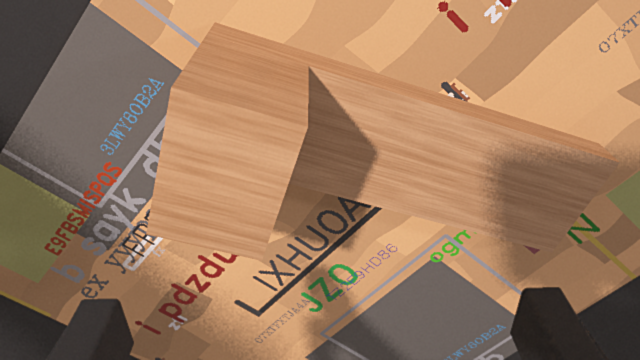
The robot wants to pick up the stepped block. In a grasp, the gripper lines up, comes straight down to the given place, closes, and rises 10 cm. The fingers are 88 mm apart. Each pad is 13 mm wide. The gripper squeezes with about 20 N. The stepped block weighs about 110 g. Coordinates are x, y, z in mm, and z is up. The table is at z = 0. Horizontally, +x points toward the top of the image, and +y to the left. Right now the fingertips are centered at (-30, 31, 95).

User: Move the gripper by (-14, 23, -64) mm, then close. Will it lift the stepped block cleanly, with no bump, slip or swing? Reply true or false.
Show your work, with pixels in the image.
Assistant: Open fingertips: (129, 209) and (377, 202)
Their height above the table: 31 mm
Way in: clear.
The fingers overlap it by 31 mm from their tips.
They only catch its edge, so the first finger pushes it aside.
Answer: false
